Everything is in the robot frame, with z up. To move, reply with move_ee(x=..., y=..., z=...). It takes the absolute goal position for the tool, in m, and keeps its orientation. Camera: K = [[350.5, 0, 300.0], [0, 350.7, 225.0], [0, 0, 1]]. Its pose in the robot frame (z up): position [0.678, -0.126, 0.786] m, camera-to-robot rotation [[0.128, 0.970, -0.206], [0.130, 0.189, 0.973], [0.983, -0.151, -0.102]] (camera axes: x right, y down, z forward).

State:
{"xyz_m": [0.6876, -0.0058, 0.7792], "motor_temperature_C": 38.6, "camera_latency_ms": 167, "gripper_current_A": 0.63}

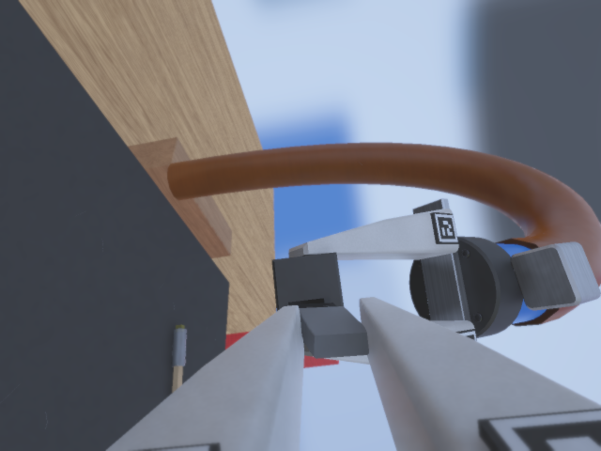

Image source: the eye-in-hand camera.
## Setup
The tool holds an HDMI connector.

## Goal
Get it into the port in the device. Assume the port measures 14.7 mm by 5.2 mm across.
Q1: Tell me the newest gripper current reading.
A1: 0.63 A
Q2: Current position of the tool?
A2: [0.6876, -0.0058, 0.7792]
